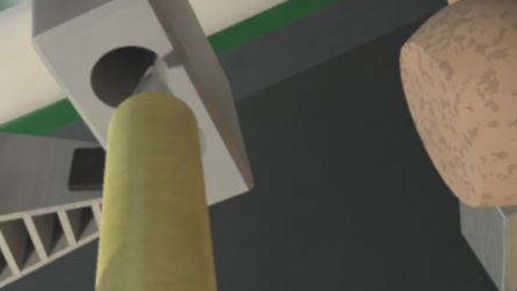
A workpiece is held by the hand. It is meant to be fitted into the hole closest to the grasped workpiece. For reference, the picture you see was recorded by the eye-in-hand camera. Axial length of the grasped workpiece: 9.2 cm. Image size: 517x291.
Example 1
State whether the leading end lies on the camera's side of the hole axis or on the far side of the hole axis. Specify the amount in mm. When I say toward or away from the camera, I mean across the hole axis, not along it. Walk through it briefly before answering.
Leading end at (152, 69), hole at (129, 79)
Gap along the axis ≈ 0.3 mm
Pushed straight in, it lands at (152, 68)
Its miss has a component of 7.5 px towards the camera
Scale that way ≈ 4.05 px/mm
Offset = 7.5 / 4.05 = 1.9 mm
So: camera's side, 1.9 mm

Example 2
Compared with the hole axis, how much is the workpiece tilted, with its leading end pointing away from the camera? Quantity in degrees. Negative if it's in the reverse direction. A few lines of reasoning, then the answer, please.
If it were straight, the workpiece would be seen about 37° from end-on
It's seen about 24° from end-on
Its rear end leans 37 - 24 = 13° towards the camera, so its leading end points away from the camera
So: 13

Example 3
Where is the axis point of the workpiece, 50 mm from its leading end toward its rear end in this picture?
(154, 210)

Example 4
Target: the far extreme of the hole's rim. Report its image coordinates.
(134, 109)

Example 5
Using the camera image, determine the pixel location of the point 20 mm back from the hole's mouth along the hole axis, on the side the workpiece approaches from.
(137, 146)

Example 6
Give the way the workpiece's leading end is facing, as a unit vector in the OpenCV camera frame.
[-0.02, -0.60, 0.80]

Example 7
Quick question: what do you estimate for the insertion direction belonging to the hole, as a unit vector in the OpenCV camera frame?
[-0.10, -0.76, 0.64]
